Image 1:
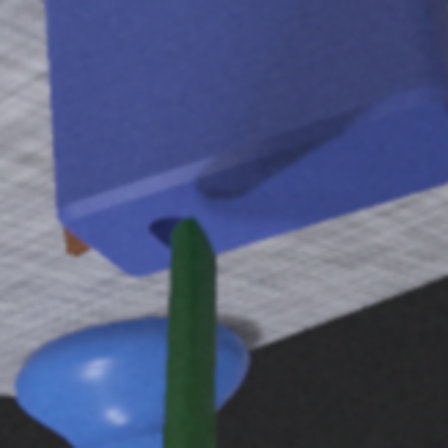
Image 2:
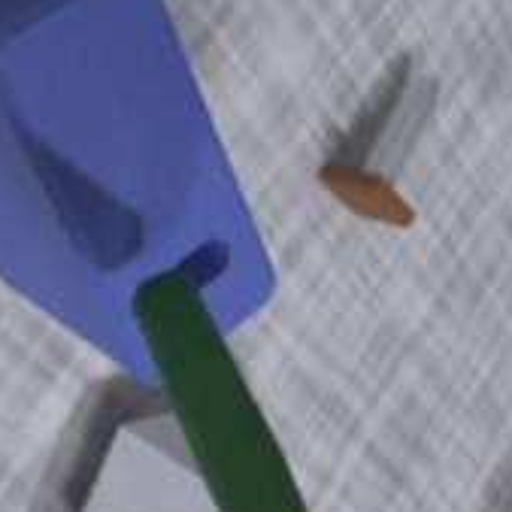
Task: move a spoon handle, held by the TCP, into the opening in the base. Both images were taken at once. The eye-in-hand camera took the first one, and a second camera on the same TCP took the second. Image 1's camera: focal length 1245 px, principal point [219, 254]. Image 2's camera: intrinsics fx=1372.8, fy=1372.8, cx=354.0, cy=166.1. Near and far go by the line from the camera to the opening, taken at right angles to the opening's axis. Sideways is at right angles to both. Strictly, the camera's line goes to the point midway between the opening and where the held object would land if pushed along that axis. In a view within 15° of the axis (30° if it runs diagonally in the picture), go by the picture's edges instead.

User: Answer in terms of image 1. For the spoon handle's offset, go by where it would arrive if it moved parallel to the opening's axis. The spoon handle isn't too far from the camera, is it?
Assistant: No, it isn't.
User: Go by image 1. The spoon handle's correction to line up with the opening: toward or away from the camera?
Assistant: Away
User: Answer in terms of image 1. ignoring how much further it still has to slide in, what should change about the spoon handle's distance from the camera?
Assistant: make it farther
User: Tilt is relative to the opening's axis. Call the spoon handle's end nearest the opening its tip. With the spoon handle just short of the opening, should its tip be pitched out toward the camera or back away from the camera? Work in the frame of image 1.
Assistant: Out toward the camera
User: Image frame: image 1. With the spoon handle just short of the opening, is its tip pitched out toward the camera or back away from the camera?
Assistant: Back away from the camera
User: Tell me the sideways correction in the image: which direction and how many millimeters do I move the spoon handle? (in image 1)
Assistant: Left, 3 mm
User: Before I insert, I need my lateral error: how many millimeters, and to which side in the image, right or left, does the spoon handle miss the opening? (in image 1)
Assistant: 3 mm, right
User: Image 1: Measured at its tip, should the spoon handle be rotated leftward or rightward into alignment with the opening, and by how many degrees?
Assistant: Leftward, 5.4°
